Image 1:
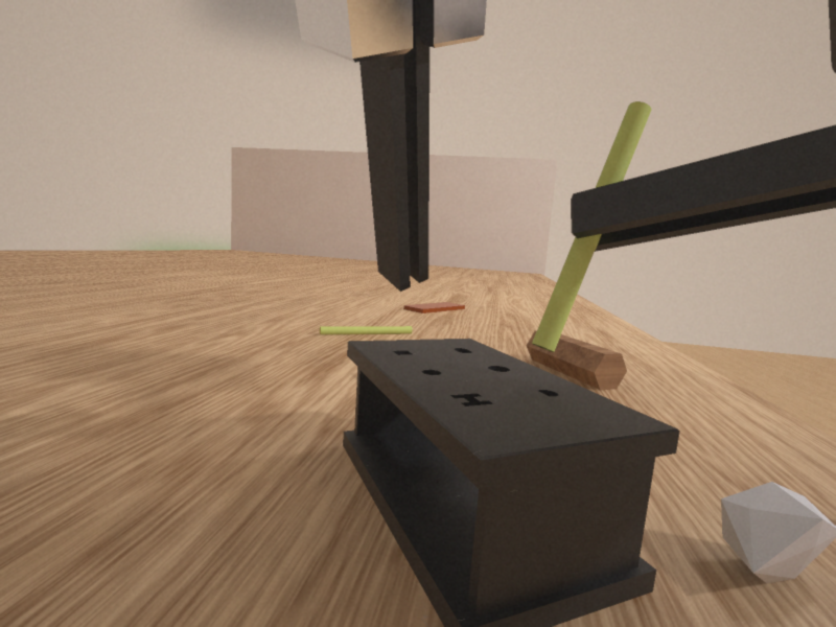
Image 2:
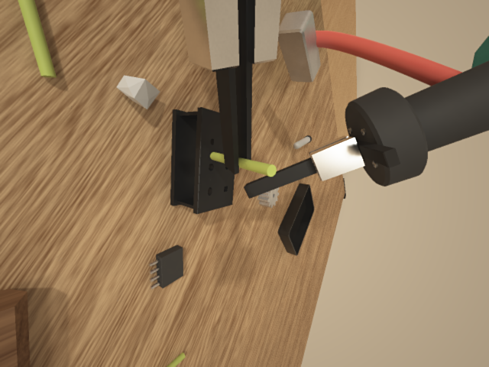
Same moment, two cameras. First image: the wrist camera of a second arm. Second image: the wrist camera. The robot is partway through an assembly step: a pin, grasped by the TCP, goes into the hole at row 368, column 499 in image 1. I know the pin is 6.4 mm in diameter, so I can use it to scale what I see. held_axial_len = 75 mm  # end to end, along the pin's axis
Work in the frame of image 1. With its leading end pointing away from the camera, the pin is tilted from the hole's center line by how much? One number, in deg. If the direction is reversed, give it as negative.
-16
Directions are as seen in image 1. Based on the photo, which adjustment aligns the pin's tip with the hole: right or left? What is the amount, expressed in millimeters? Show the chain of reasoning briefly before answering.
Leading end at [542, 347], hole at [499, 368]
Gap along the axis ≈ 8.8 mm
Pushed straight in, it lands at [539, 377]
Its miss has a component of 41.0 px right
Scale that way ≈ 3.53 px/mm
Offset = 41.0 / 3.53 = 11.6 mm
Final answer: 11.6 mm left
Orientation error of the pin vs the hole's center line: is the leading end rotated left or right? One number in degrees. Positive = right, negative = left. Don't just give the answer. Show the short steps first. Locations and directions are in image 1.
Leading end at [542, 347]
50 mm back along its center line: [608, 186]
If it were straight, that would be at [563, 163]
The difference has a component of 51.4 px right
At about 3.83 px/mm, that's 51.4 / 3.83 = 13.4 mm
Its rear end leans asin(13.4 / 50) = 16° that way, so its leading end points left
Final answer: -16
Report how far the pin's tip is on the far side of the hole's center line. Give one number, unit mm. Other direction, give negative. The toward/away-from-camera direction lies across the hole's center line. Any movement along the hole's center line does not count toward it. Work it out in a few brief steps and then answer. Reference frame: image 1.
Image 1: leading end at [542, 347], hole at [499, 368]
Image 2: leading end at [213, 156], hole at [211, 167]
Let g be the gap along the axis, d the offset away from image 1's camera, and s the offset to the right in image 1
s ≈ 11.6 mm
In image 1 it looks 7.3 mm out along the axis: 0.97 g + 0.25 d - 0.01 s = 7.3
In image 2 it looks -9.5 mm across the axis (down is positive): 0.86 d - 0.51 s = -9.5
Solving: g = 8.7 mm, d = -4.2 mm
Final answer: -4.2
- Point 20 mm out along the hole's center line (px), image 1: [505, 302]
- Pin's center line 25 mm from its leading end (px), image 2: [227, 159]
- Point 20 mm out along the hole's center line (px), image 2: [228, 169]
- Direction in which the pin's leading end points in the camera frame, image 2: [-0.54, -0.22, 0.81]
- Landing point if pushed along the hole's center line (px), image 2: [206, 155]
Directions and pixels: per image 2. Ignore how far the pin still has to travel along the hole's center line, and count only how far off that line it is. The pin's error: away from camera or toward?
Toward the camera.
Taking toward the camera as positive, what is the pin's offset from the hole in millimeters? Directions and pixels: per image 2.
7.6 mm
